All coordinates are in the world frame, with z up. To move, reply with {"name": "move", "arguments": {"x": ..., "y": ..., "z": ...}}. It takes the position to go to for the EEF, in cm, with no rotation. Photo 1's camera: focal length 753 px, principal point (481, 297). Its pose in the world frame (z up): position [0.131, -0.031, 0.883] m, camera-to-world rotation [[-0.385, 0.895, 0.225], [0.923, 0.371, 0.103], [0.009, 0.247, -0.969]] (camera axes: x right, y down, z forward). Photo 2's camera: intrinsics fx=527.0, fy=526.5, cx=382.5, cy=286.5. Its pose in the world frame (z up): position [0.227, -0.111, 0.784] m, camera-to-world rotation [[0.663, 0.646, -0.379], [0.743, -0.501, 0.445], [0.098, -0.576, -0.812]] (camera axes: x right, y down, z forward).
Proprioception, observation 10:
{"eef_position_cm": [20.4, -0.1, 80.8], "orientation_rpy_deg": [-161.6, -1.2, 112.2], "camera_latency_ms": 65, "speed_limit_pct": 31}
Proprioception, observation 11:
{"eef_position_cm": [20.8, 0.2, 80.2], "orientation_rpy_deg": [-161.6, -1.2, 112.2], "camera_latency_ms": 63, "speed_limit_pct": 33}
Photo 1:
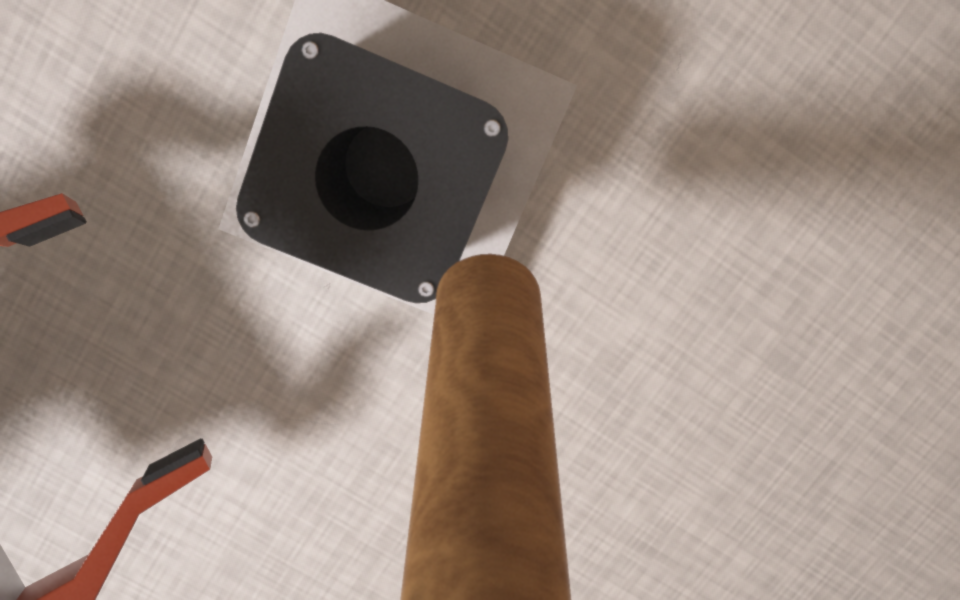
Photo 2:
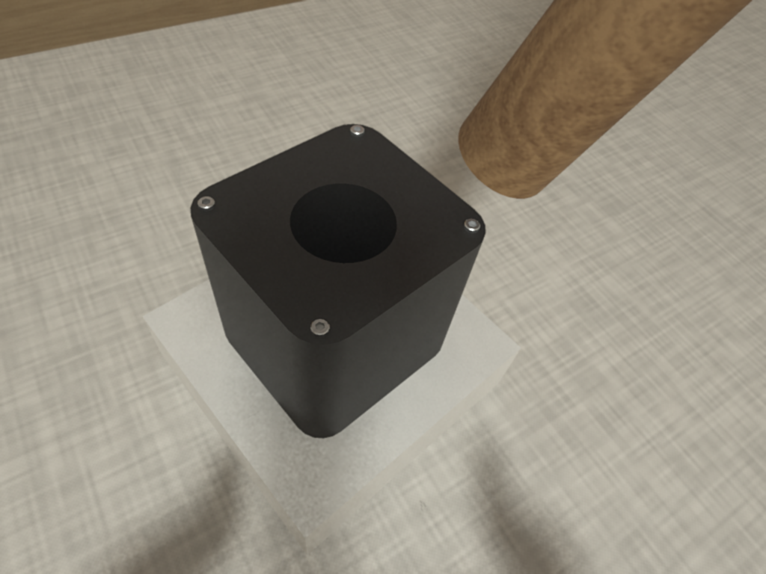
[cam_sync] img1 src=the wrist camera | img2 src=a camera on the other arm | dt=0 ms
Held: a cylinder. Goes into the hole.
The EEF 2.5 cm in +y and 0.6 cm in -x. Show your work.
Now at [20.8, 0.2, 80.2]
Move by [-0.6, 2.5, 0.0]
x: 20.8 - 0.6 = 20.2
y: 0.2 + 2.5 = 2.7
z: 80.2 + 0.0 = 80.2
=> {"name": "move", "arguments": {"x": 20.2, "y": 2.7, "z": 80.2}}

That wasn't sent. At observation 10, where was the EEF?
[20.4, -0.1, 80.8]

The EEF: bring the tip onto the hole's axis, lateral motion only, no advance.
{"name": "move", "arguments": {"x": 19.3, "y": -3.9, "z": 80.2}}
